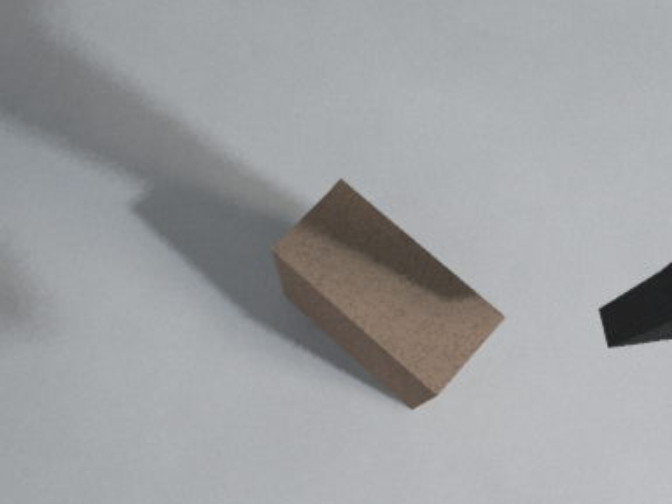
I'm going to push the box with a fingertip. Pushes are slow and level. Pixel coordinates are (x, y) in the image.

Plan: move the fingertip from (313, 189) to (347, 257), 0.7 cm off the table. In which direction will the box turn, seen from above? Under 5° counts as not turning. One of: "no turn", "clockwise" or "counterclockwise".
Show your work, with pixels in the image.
In the image, it goes mostly down.
The center of mass is at (379, 305). Projected to the push's height, it's at (375, 319).
The push's line passes through the center of mass.
Pushing down, through the center of mass, slides it with almost no turn.
Answer: no turn
